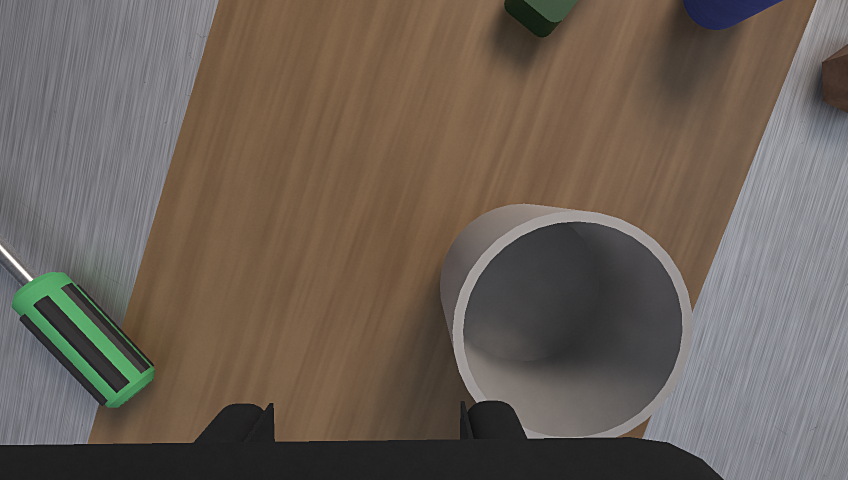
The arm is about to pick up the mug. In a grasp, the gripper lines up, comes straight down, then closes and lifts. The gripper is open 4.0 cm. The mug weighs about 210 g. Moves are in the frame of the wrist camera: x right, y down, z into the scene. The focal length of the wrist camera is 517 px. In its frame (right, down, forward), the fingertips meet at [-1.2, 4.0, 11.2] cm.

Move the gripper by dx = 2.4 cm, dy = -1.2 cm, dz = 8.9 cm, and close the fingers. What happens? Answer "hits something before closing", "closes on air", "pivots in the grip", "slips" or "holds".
holds

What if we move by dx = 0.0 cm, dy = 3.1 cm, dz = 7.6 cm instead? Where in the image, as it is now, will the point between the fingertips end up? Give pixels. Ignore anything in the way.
[390, 435]

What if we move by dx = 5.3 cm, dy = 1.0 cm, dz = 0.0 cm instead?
[615, 468]

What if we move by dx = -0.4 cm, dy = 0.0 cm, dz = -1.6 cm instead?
[337, 454]

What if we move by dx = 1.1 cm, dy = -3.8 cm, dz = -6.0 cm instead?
[409, 254]
